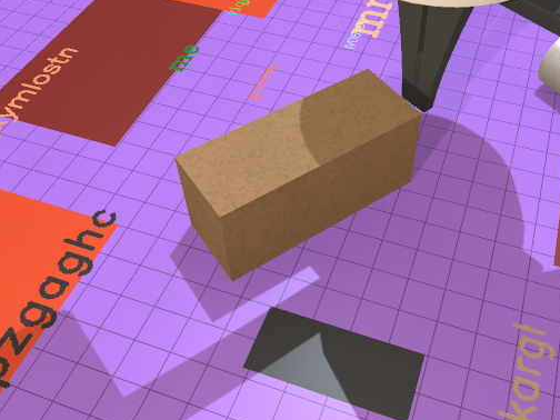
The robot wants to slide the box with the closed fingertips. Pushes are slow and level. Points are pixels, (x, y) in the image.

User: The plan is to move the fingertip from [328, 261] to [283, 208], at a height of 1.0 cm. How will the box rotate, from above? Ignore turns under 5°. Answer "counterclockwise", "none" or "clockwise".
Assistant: clockwise
